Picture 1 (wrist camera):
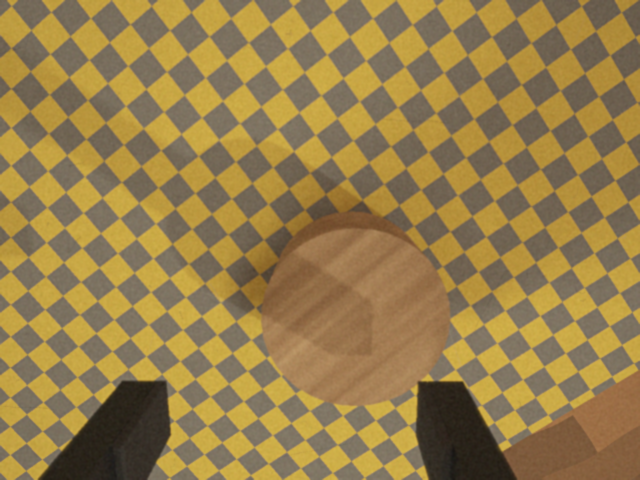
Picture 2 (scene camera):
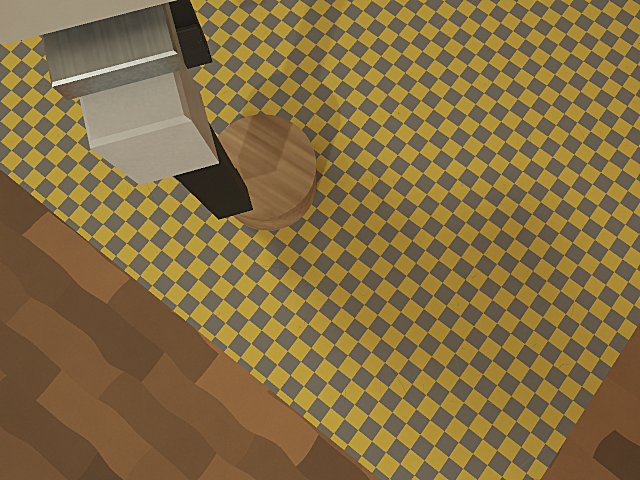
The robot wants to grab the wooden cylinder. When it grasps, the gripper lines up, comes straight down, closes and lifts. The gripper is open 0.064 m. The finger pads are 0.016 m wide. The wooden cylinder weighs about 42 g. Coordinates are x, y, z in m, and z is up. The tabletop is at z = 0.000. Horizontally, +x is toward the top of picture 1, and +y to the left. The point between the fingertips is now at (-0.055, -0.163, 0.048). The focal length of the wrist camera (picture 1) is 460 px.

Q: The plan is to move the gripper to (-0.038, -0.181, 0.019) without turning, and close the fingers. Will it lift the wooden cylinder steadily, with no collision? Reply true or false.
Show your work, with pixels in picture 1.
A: Open fingertips: (253, 306) and (458, 306)
Their height above the table: 0.019 m
Way in: clear.
The fingers overlap it by 0.012 m from their tips.
Width at the pads: 0.053 m
Once gripped, the pads press on it head-on.
Weight: about 42 g
Center of mass: (352, 302), 0.000 m horizontally from the middle of where it's gripped
The pads can hold that.
Answer: true

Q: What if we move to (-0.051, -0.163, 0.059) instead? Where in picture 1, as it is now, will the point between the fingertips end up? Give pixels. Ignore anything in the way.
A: (288, 417)

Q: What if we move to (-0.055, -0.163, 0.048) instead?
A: (289, 407)

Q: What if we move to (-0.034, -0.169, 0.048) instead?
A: (311, 332)

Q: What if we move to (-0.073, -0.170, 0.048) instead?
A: (316, 468)

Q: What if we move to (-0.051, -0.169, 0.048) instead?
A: (313, 392)

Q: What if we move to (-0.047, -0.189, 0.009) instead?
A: (377, 321)

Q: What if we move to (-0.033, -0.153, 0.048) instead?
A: (251, 328)
